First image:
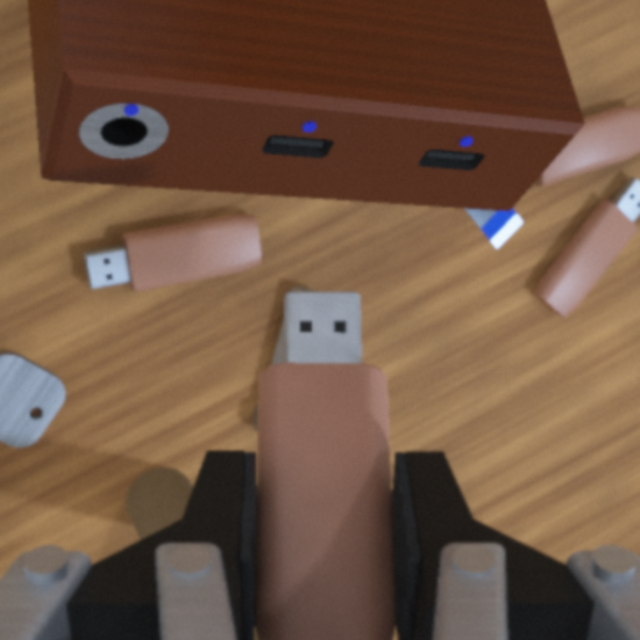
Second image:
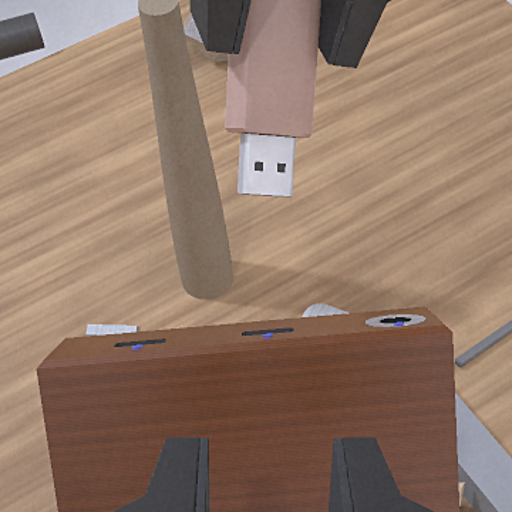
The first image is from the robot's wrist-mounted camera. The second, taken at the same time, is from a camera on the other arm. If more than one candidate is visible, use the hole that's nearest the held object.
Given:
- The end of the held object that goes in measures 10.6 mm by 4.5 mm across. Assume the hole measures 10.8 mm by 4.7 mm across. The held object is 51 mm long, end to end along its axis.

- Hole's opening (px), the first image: [297, 146]
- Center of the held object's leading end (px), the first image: [322, 298]
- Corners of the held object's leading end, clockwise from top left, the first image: [284, 290], [360, 291], [358, 306], [284, 306]
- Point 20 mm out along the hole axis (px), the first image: [319, 259]
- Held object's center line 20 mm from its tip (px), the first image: [323, 431]
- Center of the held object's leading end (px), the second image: [264, 195]
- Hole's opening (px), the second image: [267, 331]
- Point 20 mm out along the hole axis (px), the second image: [259, 235]
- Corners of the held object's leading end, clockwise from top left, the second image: [235, 193], [285, 197], [293, 197], [242, 194]
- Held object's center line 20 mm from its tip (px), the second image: [271, 91]
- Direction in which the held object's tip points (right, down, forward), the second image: [-0.06, 0.98, 0.21]
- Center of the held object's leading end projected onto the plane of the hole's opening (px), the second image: [276, 333]
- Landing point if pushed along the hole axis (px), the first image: [291, 136]
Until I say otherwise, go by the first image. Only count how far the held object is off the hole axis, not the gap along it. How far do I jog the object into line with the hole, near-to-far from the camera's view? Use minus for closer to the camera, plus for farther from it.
+3 mm
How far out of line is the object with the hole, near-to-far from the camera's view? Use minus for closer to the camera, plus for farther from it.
-3 mm
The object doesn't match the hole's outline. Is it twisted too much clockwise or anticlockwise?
anticlockwise
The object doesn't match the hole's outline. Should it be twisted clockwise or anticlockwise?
clockwise
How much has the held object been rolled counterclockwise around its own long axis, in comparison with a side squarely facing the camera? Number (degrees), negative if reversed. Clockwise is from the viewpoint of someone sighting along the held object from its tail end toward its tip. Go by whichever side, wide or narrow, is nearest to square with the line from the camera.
-2
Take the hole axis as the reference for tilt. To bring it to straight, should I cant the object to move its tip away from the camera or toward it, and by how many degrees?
Tip toward the camera, 2°
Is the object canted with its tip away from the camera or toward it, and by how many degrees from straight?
Tip away from the camera, 2°
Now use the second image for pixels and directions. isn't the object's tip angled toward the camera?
yes
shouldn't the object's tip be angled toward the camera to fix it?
no
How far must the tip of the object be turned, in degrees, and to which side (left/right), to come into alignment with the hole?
9 degrees, right
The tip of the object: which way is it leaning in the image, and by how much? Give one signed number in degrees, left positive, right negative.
9°
